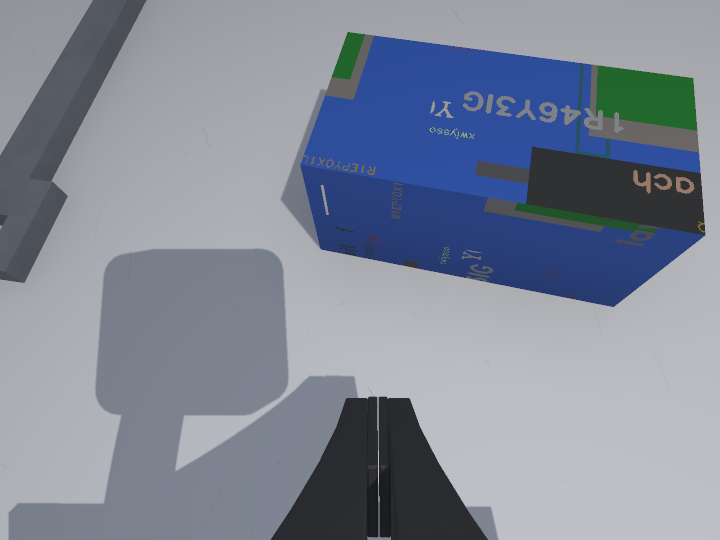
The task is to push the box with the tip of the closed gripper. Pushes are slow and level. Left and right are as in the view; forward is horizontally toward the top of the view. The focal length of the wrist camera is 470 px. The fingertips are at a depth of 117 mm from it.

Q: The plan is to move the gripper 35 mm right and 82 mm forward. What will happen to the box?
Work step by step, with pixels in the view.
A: The push goes from (378, 426) to (483, 157).
In the view, it goes mostly up.
The center of mass is at (484, 173). Projected to the push's height, it's at (499, 129).
The push's line passes through the center of mass.
Pushing up, through the center of mass, slides it with almost no turn.
Answer: It slides along with almost no turn.
